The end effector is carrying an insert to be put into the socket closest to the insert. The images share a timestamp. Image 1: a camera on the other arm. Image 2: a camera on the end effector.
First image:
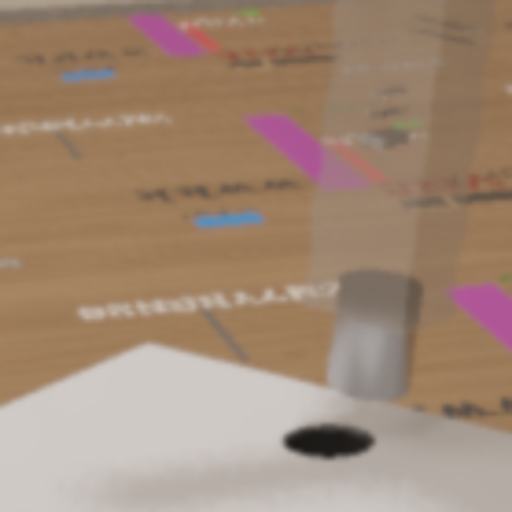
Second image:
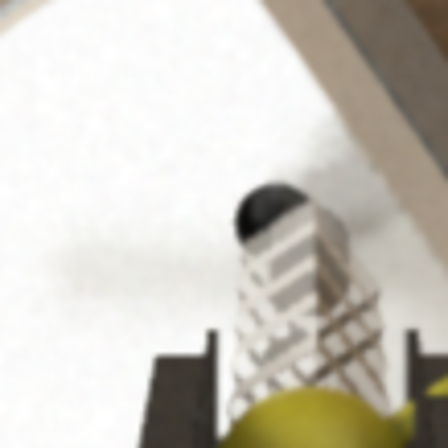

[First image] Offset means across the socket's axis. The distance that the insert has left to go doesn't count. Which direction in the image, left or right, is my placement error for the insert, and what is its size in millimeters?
Right, 4.1 mm
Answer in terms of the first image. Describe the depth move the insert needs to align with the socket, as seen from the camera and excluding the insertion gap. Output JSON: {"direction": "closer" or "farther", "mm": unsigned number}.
{"direction": "closer", "mm": 1.6}
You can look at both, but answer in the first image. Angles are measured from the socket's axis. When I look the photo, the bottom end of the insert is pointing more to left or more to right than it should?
left
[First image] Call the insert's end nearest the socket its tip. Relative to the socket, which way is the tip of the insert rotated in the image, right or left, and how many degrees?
Left, 6 degrees
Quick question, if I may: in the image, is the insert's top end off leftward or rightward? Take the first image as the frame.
It is off 6° rightward.
